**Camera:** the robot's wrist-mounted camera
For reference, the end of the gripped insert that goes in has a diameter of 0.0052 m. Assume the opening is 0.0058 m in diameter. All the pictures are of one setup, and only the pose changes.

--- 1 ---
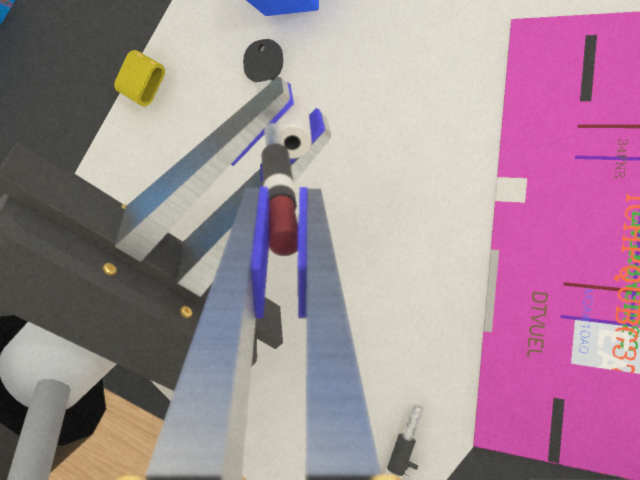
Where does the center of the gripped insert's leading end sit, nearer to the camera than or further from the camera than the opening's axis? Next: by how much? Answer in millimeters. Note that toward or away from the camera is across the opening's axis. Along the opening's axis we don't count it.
5.3 mm nearer

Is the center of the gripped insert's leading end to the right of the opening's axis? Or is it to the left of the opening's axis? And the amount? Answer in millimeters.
6.5 mm left

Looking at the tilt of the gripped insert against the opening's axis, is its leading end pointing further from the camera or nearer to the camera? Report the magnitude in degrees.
0.0°
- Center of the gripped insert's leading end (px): (272, 130)
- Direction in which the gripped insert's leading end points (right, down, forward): [-0.12, -0.63, 0.77]
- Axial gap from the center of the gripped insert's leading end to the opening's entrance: 0.8 mm

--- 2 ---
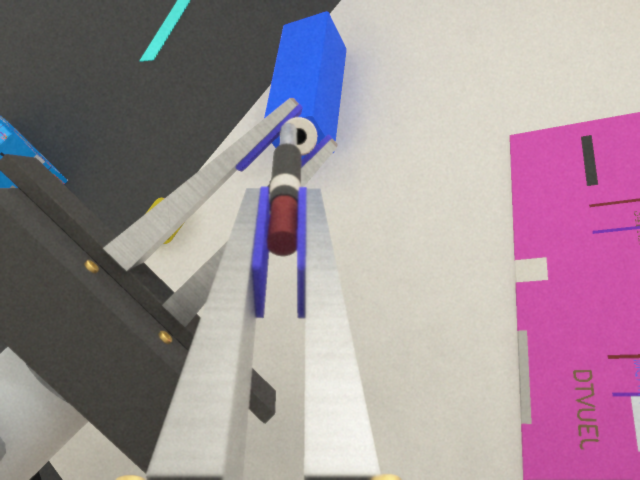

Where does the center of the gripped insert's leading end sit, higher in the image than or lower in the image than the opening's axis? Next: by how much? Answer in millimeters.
1.9 mm higher

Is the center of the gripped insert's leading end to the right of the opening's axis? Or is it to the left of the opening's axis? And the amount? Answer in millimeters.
3.0 mm left

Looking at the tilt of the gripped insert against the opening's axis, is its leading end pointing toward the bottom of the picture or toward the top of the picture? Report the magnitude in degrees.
31.7° up
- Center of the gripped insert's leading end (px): (288, 129)
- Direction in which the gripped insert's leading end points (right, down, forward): [-0.01, -0.63, 0.77]

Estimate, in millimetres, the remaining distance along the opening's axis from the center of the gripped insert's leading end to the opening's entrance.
Can't tell exactly when looking along the axis: roughly 0 to 17 mm. A side view would settle it.

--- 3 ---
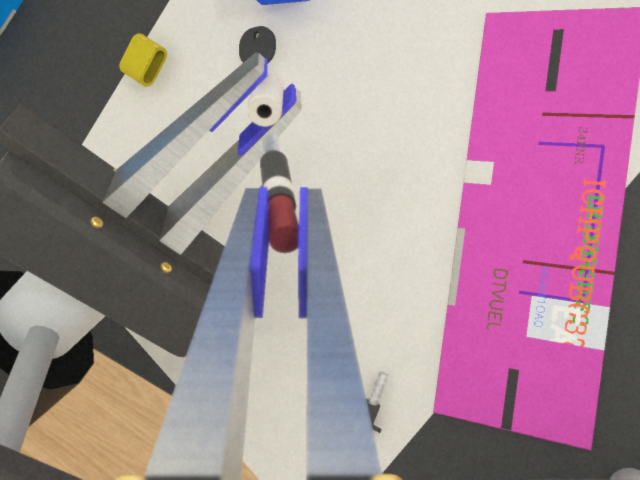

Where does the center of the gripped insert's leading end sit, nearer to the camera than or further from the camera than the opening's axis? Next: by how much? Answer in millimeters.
3.0 mm nearer

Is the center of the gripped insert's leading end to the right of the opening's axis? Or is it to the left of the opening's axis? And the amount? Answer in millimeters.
3.3 mm right

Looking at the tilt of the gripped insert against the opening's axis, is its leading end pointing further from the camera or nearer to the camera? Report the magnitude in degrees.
5.5° further
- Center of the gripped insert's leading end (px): (270, 140)
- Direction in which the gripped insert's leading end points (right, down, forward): [-0.13, -0.56, 0.82]
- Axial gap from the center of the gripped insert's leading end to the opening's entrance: 26.2 mm

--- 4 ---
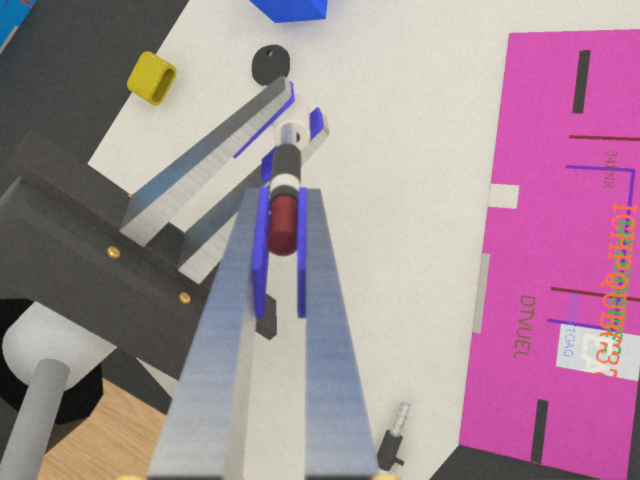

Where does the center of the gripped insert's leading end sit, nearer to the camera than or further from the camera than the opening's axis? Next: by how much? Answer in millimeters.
9.1 mm nearer

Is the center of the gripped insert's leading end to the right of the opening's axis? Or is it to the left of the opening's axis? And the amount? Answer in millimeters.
1.1 mm left

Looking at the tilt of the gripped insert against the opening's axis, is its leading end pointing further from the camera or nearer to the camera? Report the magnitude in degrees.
1.4° nearer
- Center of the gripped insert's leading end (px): (288, 129)
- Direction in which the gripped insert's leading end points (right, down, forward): [-0.01, -0.63, 0.77]
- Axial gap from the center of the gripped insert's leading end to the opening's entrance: 11.6 mm

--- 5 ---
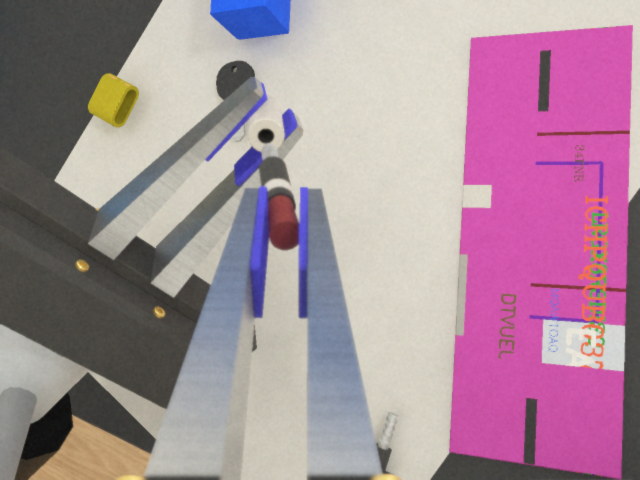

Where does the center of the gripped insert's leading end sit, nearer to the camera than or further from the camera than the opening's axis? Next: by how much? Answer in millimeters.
1.2 mm further

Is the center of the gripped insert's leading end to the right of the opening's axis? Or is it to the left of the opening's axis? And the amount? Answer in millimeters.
0.6 mm right

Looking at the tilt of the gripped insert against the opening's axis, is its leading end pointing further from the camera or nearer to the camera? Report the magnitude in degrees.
4.1° further
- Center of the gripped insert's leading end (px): (269, 150)
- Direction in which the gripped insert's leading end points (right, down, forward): [-0.15, -0.50, 0.86]
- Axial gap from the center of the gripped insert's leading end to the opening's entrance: 8.9 mm

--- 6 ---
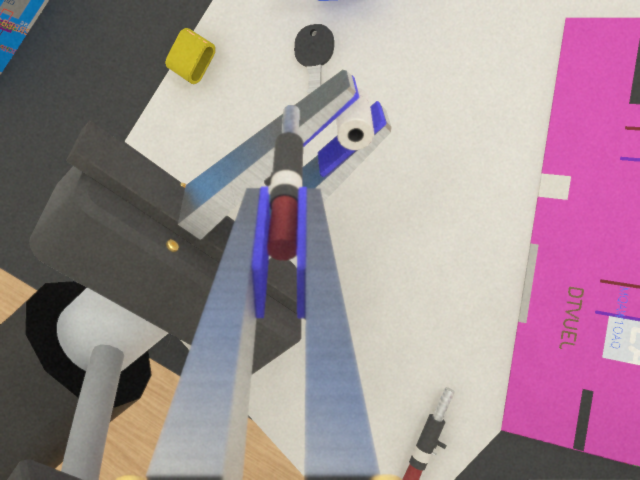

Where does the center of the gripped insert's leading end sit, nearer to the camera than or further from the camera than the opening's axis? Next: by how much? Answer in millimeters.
15.9 mm nearer

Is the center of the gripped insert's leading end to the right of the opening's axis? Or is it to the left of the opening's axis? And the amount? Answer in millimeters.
21.1 mm left

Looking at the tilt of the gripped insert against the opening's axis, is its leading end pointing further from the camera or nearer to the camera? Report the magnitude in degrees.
6.4° nearer
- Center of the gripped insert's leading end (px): (291, 111)
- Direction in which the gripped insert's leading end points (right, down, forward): [0.01, -0.75, 0.67]
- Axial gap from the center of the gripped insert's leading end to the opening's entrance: 9.8 mm

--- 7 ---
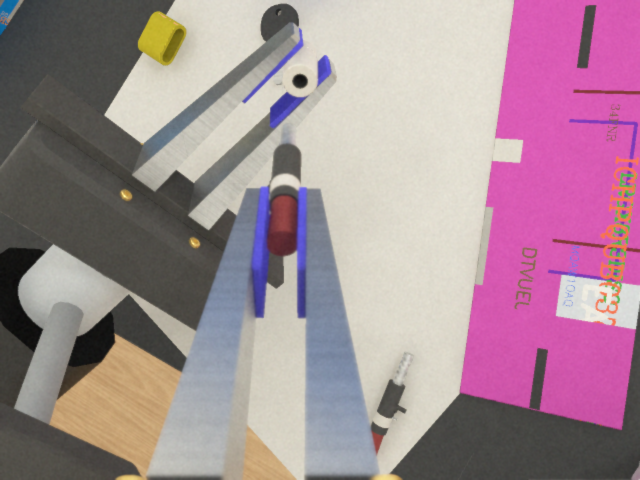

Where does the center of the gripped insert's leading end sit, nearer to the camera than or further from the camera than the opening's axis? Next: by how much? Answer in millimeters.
3.9 mm further

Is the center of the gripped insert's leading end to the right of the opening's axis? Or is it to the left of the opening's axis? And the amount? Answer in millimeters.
3.2 mm left

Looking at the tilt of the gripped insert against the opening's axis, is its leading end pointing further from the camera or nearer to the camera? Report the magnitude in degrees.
0.0°
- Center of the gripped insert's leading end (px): (288, 129)
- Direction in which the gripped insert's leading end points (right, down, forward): [-0.01, -0.63, 0.77]
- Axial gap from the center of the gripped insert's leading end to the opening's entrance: 28.9 mm

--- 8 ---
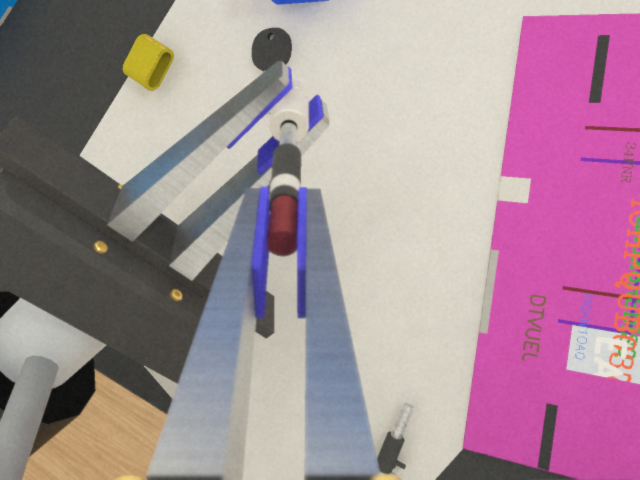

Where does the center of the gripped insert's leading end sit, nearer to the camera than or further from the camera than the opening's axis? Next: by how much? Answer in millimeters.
0.0 mm

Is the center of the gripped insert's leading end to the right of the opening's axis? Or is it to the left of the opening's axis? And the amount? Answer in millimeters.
0.0 mm

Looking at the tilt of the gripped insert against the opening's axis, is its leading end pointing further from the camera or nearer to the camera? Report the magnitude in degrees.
0.0°
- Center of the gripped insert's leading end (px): (288, 129)
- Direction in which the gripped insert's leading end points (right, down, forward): [-0.01, -0.63, 0.77]
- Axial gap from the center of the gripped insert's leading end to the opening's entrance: 1.5 mm
